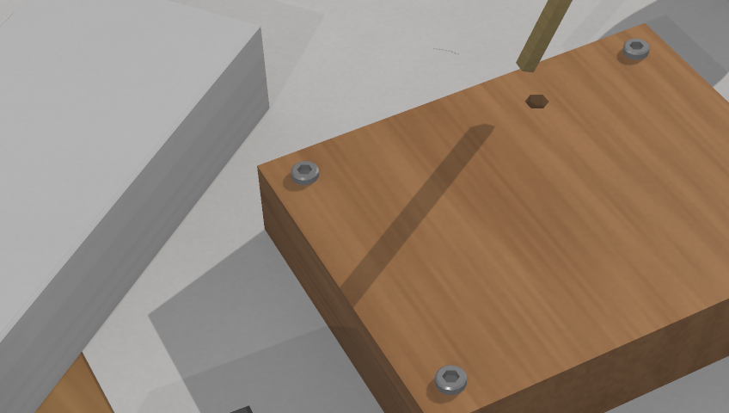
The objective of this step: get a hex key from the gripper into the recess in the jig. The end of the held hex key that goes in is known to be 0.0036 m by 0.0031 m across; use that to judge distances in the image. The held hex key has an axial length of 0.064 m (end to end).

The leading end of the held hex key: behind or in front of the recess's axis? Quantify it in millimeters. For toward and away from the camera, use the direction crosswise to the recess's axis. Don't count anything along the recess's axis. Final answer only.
behind, 1.4 mm
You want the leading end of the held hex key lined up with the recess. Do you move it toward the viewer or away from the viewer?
toward
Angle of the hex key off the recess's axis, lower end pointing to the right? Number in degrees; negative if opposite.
-16
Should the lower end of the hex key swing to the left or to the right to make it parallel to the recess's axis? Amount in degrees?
right, 16°
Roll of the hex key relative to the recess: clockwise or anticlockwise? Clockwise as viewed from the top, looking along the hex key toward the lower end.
anticlockwise
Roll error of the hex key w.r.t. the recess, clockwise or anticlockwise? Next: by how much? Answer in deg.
anticlockwise, 7°
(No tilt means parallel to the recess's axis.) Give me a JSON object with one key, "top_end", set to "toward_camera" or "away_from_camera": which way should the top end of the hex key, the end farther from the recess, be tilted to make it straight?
{"top_end": "away_from_camera"}
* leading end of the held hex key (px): (526, 64)
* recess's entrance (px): (536, 101)
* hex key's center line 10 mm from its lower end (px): (547, 24)
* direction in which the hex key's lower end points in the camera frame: [-0.23, 0.52, 0.82]
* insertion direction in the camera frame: [0.04, 0.70, 0.71]
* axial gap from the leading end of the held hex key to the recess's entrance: 6.2 mm
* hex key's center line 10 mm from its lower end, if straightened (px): (529, 13)
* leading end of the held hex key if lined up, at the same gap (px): (538, 71)
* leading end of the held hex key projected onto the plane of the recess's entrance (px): (524, 95)
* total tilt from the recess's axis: 20°
